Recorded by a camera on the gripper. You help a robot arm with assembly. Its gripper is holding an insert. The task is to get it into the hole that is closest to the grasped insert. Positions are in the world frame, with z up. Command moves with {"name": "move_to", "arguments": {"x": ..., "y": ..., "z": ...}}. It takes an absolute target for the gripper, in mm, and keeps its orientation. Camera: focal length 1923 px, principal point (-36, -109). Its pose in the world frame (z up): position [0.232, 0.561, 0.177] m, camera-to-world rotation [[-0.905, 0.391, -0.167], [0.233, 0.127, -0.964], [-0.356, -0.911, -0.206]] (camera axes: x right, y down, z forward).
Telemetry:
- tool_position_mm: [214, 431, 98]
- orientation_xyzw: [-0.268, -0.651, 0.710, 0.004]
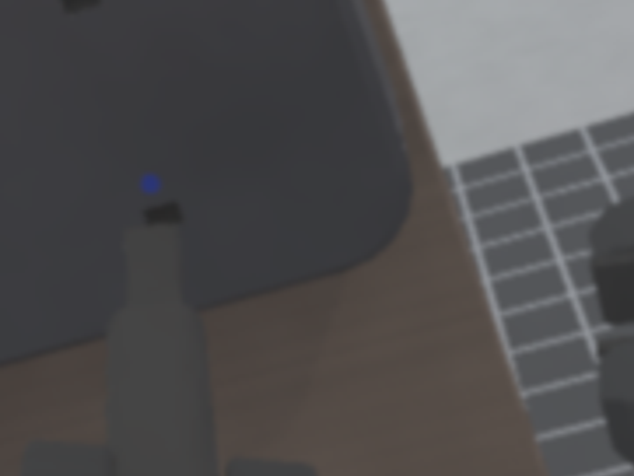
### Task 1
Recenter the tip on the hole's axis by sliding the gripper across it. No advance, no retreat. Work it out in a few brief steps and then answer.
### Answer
Now at [214, 431, 98]
Move by [0, 0, -3]
x: 214 + 0 = 214
y: 431 + 0 = 431
z: 98 - 3 = 95
Final answer: {"name": "move_to", "arguments": {"x": 214, "y": 431, "z": 95}}
